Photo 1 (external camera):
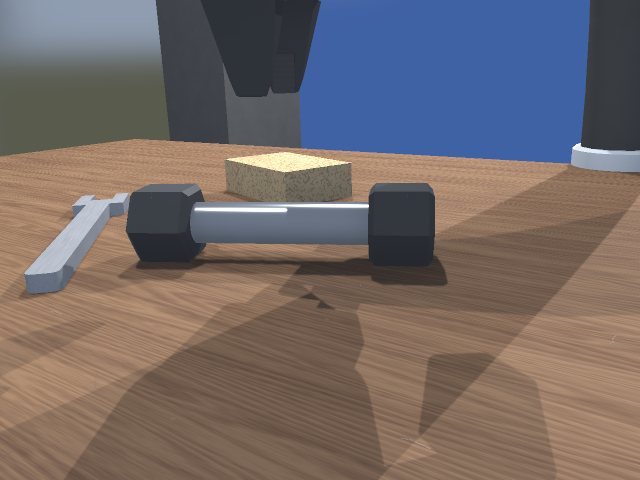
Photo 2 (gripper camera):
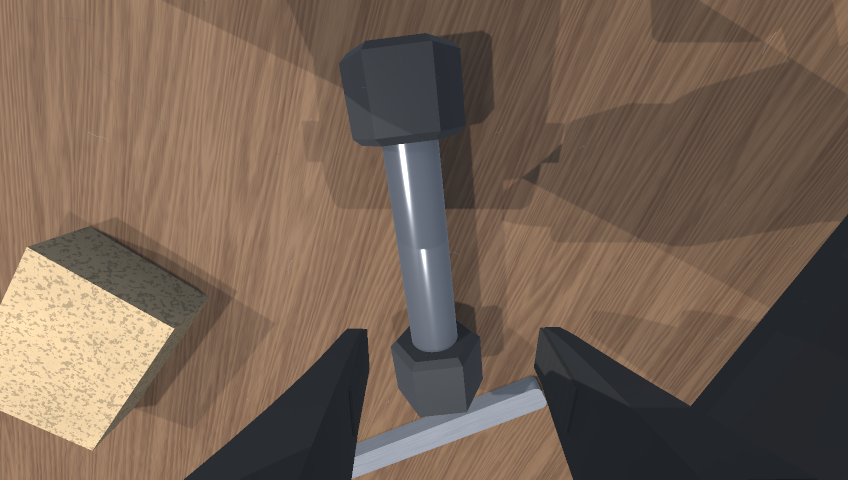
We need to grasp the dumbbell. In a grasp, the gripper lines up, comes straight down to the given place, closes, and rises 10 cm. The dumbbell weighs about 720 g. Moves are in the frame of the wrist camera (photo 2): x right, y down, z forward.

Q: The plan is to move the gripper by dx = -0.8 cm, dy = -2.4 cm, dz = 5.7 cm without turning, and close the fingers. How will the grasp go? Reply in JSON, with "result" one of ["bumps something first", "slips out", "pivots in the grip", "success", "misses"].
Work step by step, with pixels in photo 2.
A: Open fingertips: (372, 253) and (475, 253)
Their height above the table: 3.0 cm
Way in: clear.
The fingers overlap it by 0.3 cm from their tips.
They meet a corner or a slope.
That's too steep for friction to hold.
Answer: {"result": "slips out"}
